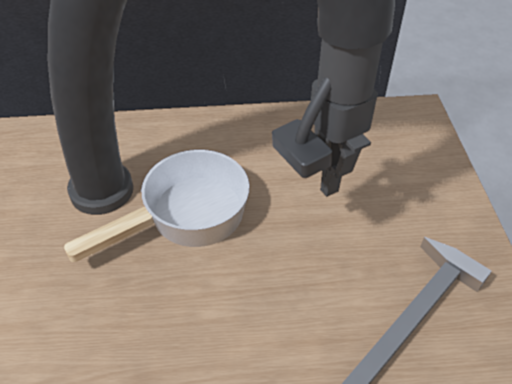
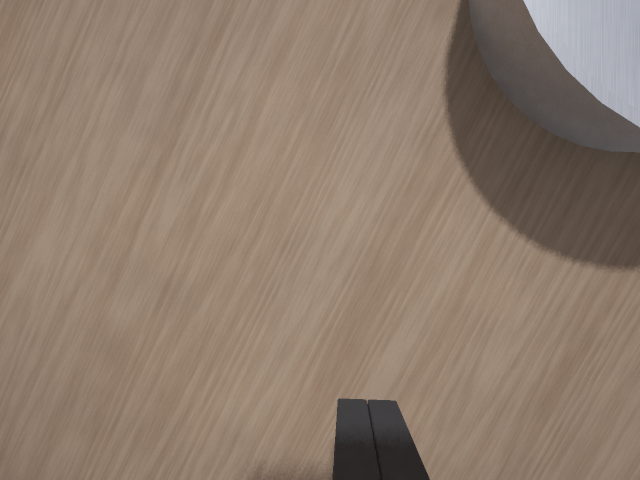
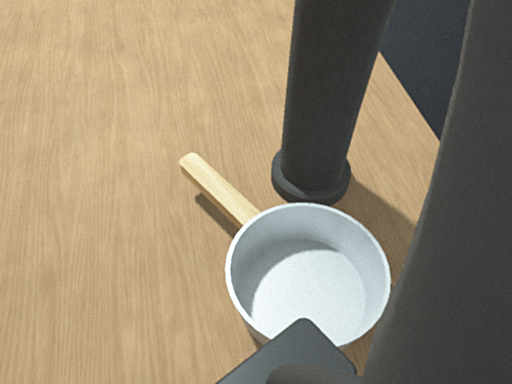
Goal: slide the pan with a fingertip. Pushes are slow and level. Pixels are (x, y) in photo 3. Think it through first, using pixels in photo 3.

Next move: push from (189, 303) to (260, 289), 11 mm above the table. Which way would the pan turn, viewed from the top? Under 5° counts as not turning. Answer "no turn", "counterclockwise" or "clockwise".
Center of mass: (298, 279)
The line of the push goes through the center of mass.
That leaves almost no lever to turn it.
Answer: no turn
